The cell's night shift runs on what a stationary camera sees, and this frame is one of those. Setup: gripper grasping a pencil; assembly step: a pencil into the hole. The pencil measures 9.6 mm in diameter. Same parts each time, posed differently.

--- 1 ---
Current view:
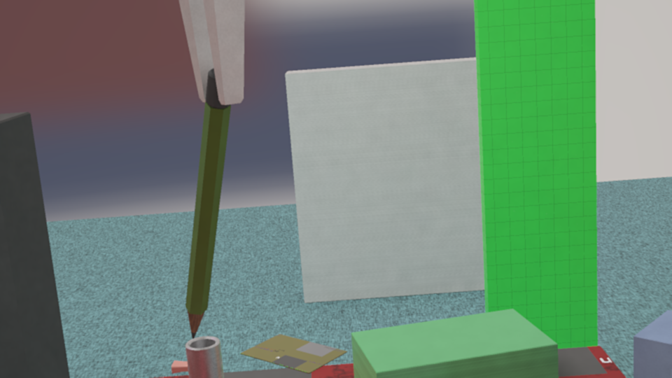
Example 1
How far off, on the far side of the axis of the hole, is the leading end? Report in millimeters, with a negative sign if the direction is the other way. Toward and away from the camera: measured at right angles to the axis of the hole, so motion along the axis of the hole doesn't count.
-2.6
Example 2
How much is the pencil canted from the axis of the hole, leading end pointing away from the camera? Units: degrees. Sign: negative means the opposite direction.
+23
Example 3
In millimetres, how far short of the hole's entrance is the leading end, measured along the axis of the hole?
3.7 mm

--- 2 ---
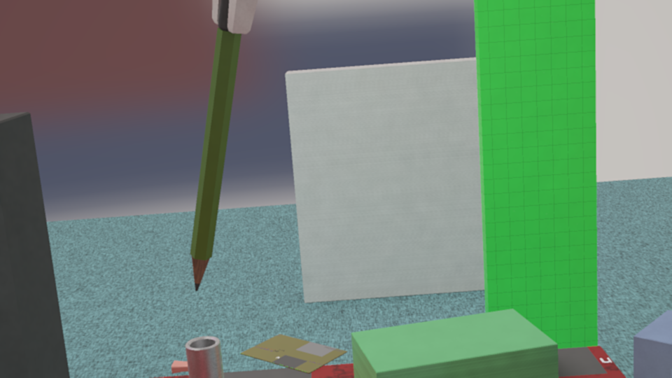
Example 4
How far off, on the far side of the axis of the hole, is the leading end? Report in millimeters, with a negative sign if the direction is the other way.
+0.4
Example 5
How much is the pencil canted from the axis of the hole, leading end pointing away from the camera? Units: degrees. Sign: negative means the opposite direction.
+12
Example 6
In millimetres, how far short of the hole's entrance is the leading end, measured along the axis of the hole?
24.4 mm

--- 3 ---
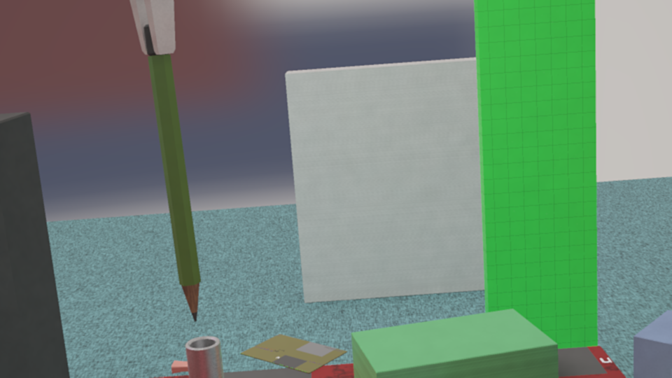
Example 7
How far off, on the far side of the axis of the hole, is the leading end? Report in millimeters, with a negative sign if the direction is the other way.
-1.5
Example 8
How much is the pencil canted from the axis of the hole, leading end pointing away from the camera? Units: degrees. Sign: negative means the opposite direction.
-3
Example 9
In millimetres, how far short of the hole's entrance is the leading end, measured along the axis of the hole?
11.0 mm

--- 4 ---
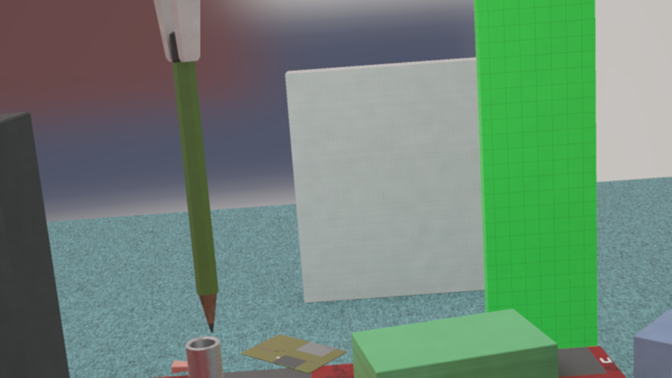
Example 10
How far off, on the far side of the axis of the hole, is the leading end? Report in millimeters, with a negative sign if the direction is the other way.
-10.3
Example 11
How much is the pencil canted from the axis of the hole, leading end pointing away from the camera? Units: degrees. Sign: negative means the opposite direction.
-8
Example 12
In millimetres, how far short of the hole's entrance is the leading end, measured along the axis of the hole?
7.9 mm

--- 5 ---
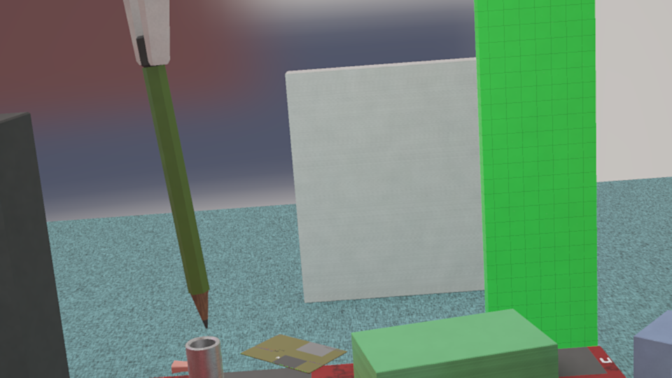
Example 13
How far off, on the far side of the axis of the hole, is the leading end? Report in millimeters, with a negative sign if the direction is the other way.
-1.8
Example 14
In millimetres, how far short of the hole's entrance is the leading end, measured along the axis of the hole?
7.1 mm

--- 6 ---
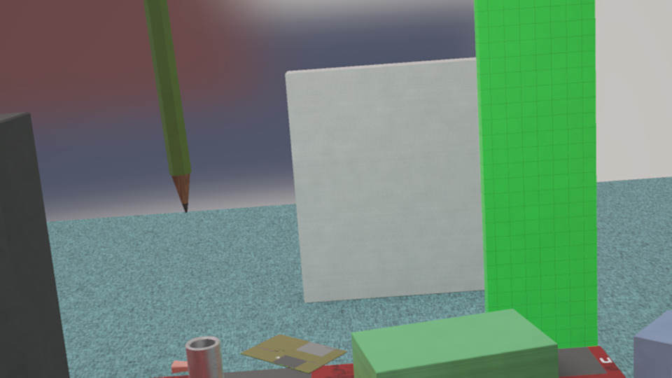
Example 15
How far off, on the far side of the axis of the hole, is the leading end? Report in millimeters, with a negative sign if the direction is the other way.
+1.9
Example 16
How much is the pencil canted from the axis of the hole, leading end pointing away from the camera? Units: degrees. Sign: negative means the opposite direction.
+1
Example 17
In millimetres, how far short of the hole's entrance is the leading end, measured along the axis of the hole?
60.0 mm

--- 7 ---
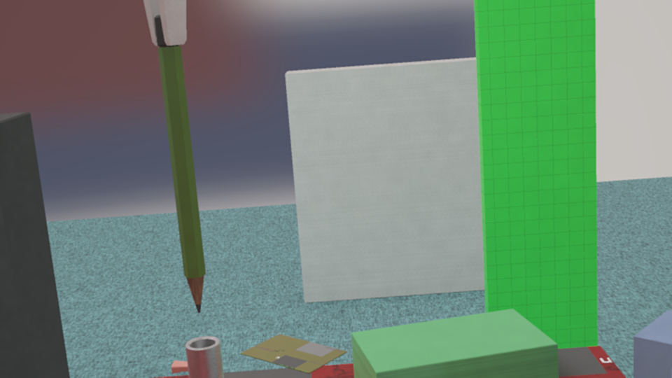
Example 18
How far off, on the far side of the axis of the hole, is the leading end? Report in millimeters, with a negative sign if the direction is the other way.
0.0
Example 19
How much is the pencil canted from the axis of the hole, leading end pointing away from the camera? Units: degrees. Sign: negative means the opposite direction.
0
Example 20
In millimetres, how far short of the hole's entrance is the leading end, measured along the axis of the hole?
14.2 mm

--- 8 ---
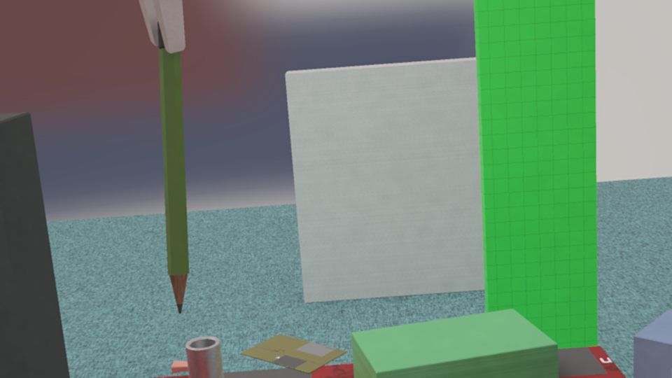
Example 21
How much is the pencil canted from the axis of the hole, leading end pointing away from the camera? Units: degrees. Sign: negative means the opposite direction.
-11
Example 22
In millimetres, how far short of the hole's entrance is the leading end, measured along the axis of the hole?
14.6 mm
